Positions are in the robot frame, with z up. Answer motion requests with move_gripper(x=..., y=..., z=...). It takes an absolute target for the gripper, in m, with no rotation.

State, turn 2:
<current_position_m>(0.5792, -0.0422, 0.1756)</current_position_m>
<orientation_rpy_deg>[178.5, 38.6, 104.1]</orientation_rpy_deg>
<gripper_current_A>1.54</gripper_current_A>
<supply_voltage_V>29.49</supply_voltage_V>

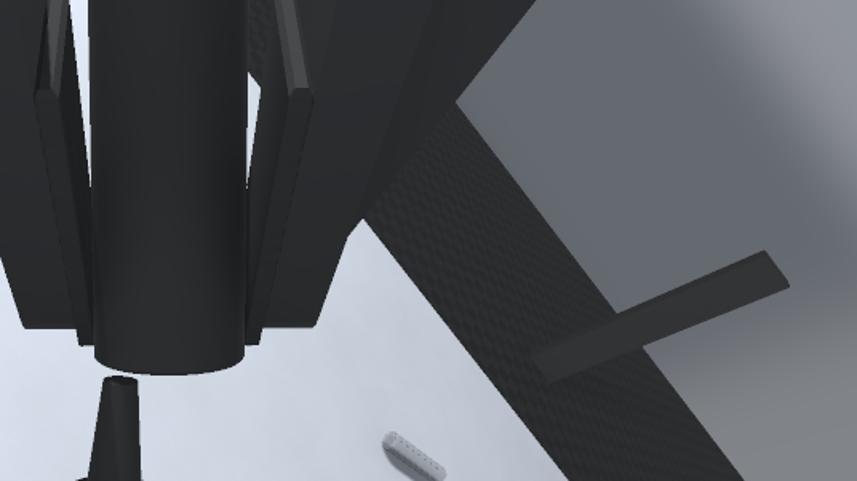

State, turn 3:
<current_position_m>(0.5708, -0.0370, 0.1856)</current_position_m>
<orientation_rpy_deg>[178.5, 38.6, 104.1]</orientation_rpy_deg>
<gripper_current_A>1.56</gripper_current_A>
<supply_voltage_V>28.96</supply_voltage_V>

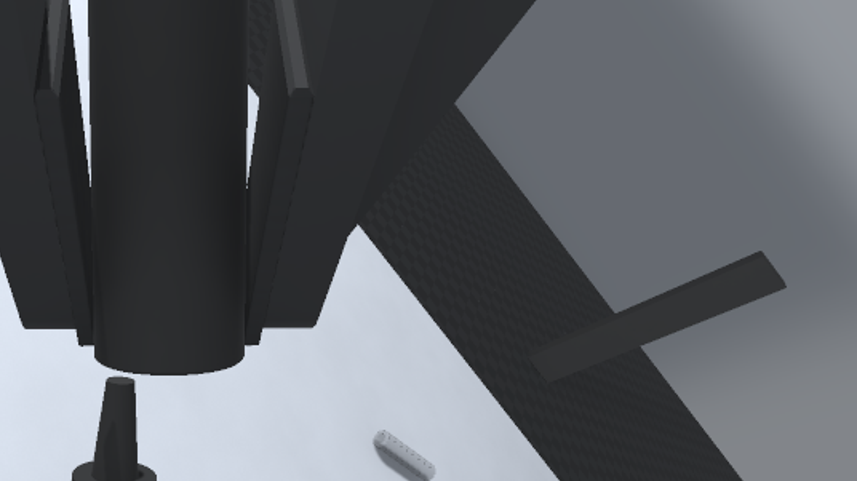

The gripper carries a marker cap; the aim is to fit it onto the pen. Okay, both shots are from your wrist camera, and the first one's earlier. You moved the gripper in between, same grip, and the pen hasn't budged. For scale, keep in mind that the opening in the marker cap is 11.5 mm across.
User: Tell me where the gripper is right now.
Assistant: (0.5708, -0.0370, 0.1856)

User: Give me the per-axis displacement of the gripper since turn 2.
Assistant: (-0.0084, 0.0052, 0.0100)
